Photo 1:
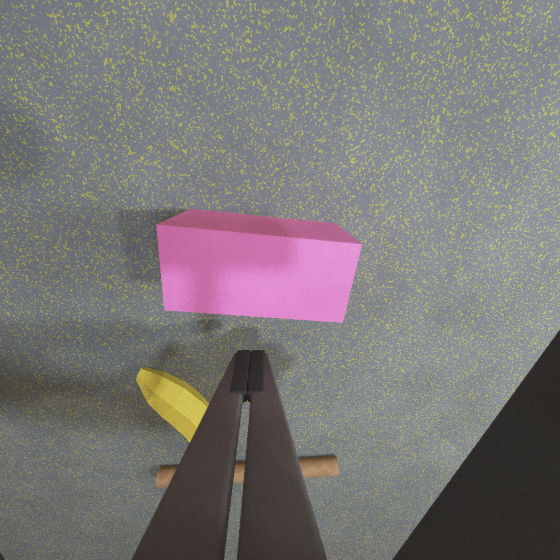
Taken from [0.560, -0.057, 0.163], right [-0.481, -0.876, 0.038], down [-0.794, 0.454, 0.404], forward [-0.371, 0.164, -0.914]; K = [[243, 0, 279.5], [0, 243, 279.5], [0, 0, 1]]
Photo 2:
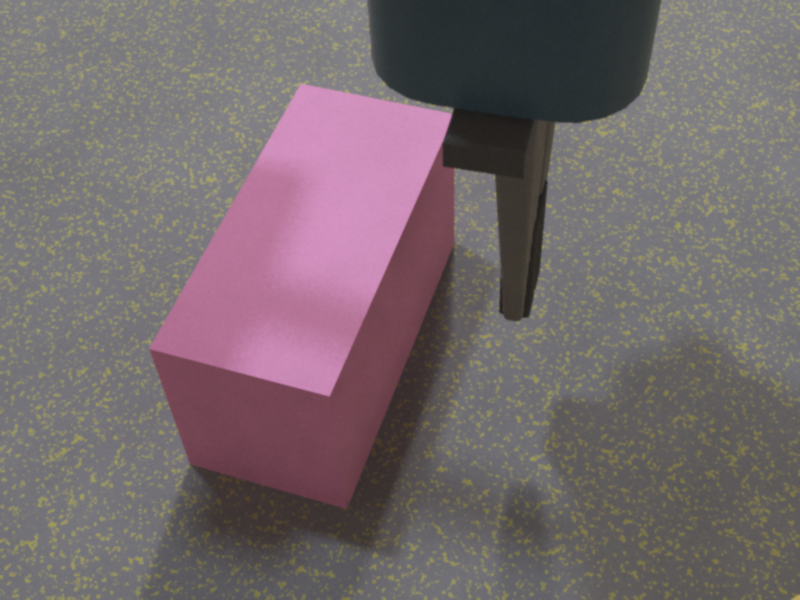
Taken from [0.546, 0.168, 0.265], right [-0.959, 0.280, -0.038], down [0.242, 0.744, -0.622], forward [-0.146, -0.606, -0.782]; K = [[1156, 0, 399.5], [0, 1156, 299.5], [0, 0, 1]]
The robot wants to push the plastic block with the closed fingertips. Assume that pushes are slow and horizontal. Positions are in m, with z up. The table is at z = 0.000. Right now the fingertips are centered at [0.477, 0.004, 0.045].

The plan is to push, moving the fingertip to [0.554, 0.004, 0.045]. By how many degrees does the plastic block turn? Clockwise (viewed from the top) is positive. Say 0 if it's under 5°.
32

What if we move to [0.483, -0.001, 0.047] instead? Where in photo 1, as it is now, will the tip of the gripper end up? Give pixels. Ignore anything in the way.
[252, 346]

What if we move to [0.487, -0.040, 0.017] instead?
[302, 289]
